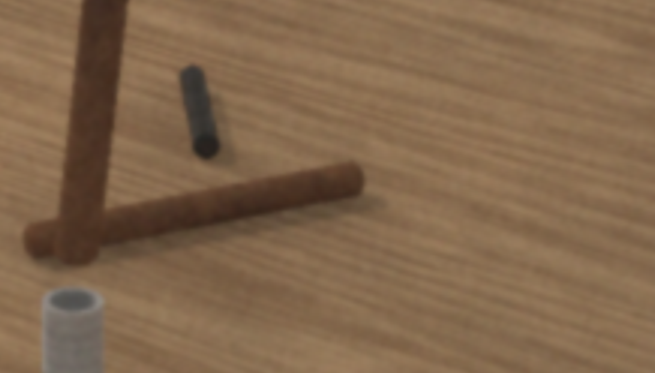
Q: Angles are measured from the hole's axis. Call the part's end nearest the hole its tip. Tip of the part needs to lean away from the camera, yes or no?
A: Yes
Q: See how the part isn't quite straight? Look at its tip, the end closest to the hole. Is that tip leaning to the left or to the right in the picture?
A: Left
